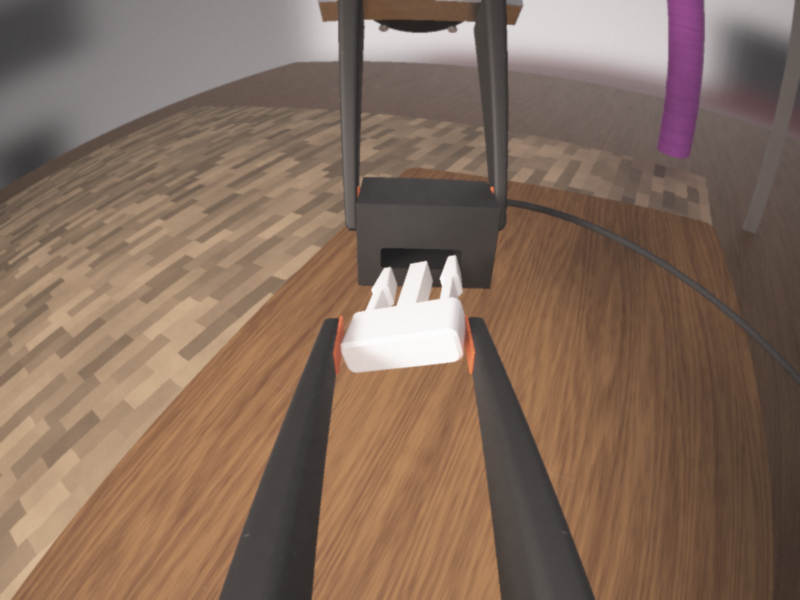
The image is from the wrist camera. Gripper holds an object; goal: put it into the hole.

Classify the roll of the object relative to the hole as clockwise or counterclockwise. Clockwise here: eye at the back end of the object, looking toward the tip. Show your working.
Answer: Across its tip, its midline runs from (386, 278) to (458, 265)
Matched to the hole, that would run from (384, 267) to (459, 276)
So it's rolled about 18° counterclockwise
So: Counterclockwise

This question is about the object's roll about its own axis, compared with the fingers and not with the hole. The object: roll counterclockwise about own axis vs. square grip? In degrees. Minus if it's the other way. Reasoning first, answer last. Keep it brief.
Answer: Across its tip, its midline runs from (386, 278) to (458, 265)
Square in the fingers, that would run from (384, 269) to (459, 275)
So it's rolled about 16° counterclockwise
So: +16

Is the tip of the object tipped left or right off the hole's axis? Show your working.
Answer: Tip at (421, 271)
30 mm back along its center line: (407, 323)
If it were straight, that would be at (426, 324)
The difference has a component of 18.4 px left
At about 3.55 px/mm, that's 18.4 / 3.55 = 5.2 mm
Its back end leans asin(5.2 / 30) = 10° that way, so its tip points right
So: Right

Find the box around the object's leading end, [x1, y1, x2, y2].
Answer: [383, 255, 461, 287]

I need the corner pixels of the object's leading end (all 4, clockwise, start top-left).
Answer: (383, 268), (456, 255), (461, 275), (390, 287)

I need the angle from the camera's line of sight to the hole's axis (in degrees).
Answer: 28 degrees

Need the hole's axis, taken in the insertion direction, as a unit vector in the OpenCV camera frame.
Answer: [-0.01, -0.55, 0.84]

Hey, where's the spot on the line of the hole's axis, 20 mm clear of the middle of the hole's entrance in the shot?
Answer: (423, 288)

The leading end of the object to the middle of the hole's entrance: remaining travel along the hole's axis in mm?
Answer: 9.8 mm

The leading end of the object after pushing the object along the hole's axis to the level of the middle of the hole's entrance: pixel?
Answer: (420, 258)

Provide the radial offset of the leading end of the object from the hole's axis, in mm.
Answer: 0.2 mm
